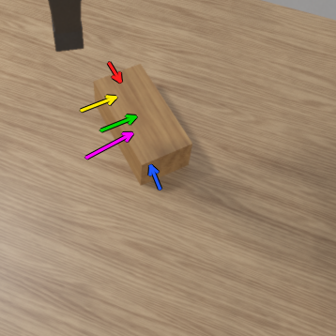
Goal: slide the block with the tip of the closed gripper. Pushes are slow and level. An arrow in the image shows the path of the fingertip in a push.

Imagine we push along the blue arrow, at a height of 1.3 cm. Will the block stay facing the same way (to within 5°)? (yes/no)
yes
